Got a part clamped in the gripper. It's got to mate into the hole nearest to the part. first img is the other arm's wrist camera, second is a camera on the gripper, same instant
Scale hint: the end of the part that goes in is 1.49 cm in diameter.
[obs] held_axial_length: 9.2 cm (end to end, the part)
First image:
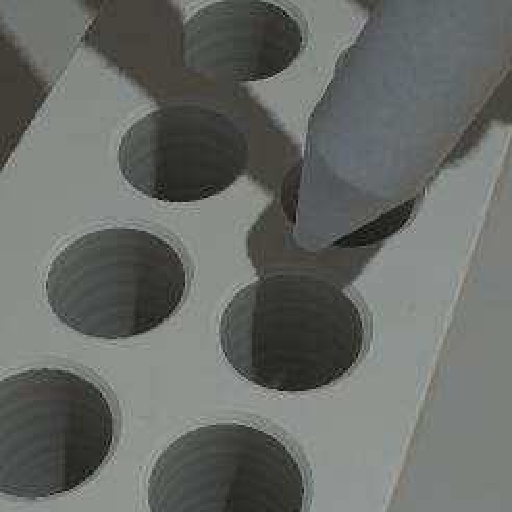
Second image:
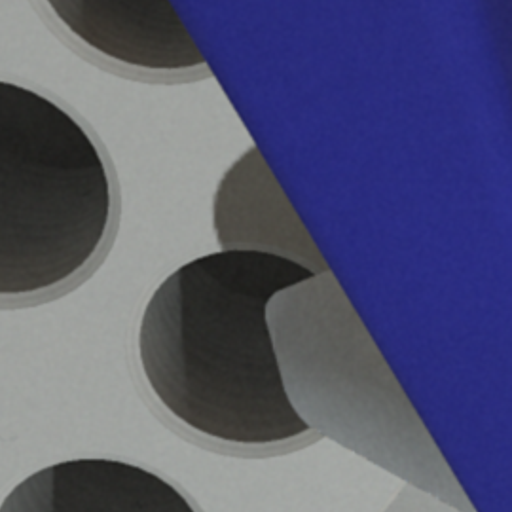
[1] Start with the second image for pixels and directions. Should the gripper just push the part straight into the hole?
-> No. Tilt the part's back end 28.5° left and 9.1° to the far side, pivoting on its leading end. Shift the part 2.5 mm left and 6.9 mm to the far side. Then guide it straight in.
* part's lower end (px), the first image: (306,240)
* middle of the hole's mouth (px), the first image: (291,325)
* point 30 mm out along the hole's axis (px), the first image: (301,141)
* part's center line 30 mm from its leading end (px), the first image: (454,20)
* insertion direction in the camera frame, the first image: [0.03, 0.46, 0.89]
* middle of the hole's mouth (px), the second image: (248,352)
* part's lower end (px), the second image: (286,311)
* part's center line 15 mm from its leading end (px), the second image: (380,356)
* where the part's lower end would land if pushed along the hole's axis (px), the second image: (289,283)
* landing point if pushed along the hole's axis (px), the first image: (304,279)
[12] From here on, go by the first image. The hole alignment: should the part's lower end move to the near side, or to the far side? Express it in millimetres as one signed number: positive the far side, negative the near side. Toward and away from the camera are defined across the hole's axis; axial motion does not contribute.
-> -7.2
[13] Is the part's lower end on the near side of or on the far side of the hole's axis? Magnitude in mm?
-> far side, 7.2 mm
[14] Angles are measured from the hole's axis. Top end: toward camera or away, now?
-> away
